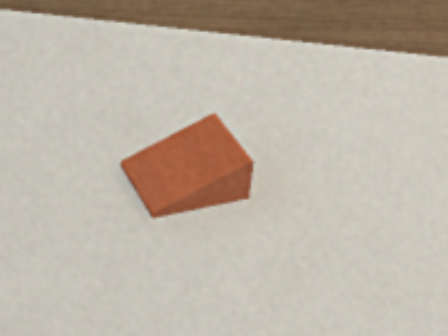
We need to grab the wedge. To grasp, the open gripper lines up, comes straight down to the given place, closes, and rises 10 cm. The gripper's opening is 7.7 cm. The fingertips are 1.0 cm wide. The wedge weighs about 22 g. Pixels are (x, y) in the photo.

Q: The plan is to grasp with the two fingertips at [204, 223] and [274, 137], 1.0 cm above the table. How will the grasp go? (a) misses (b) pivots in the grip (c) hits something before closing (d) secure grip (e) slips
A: e
